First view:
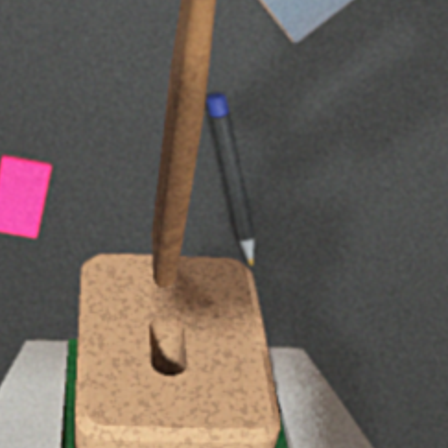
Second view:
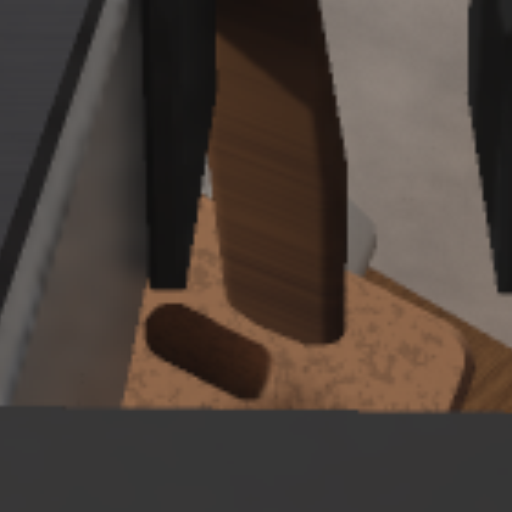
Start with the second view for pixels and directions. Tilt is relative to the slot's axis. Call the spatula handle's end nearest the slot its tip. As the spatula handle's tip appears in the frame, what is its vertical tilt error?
Tip tilted down

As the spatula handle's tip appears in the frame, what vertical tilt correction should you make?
Tip tilted up

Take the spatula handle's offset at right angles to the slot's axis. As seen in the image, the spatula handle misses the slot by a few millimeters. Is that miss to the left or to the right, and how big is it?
To the right, 4.9 mm

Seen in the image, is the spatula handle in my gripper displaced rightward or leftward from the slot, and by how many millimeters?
Rightward, 4.9 mm

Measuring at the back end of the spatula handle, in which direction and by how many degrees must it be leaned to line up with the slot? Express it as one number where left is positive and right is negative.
-14°
